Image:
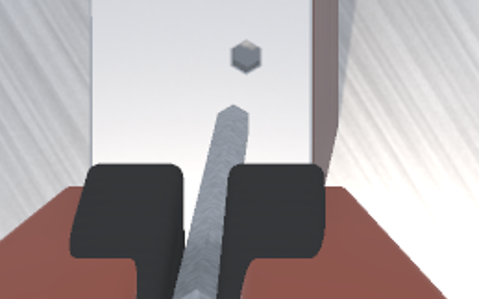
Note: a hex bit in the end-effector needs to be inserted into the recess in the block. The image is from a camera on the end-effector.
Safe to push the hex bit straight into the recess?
Yes. It's lined up and straight, so guide it straight in.
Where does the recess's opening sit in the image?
[246, 57]
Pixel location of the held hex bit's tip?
[233, 121]
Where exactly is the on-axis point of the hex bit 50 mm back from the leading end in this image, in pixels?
[204, 273]
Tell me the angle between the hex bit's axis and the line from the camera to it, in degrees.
12°
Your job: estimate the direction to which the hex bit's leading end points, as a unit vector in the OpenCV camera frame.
[0.00, -0.02, 1.00]
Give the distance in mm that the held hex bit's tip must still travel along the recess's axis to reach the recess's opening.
Unclear when looking along the axis: probably 23 to 44 mm. A look from the side would settle it.
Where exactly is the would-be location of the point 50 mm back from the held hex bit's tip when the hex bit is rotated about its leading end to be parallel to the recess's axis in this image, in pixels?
[204, 273]
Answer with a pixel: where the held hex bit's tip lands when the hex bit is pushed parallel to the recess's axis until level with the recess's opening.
[245, 57]
